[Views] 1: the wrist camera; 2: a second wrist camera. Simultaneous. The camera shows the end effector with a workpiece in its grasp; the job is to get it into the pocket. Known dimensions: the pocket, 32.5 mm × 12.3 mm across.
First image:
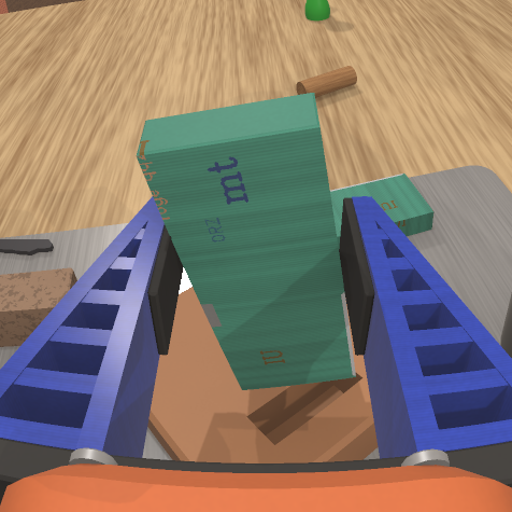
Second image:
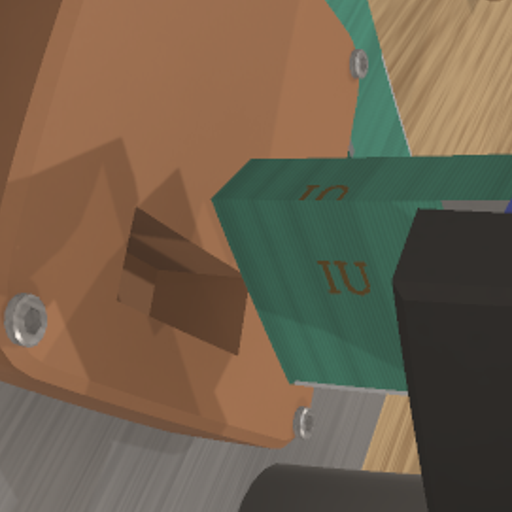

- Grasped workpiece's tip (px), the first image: (297, 369)
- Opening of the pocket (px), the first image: (306, 398)
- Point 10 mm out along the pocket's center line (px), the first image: (304, 379)
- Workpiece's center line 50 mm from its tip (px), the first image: (263, 252)
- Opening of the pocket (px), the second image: (190, 288)
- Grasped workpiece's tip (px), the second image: (266, 275)
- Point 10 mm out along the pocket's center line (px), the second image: (252, 294)
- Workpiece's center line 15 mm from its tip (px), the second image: (361, 280)
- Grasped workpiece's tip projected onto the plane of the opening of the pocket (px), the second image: (194, 268)
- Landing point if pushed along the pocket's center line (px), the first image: (299, 391)
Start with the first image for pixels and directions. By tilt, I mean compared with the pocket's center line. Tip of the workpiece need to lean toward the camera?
Yes
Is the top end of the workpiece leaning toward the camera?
Yes
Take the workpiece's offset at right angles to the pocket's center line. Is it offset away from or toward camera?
Away
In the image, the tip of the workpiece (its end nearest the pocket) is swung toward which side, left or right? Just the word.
right
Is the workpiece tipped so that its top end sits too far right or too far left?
left
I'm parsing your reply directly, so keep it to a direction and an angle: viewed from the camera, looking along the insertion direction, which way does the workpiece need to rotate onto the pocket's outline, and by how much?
counterclockwise 38°
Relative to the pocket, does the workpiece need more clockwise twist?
No.
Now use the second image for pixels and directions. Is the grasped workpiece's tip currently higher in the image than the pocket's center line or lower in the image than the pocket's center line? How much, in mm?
Higher, 2.8 mm
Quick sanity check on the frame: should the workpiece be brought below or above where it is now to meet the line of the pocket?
Below
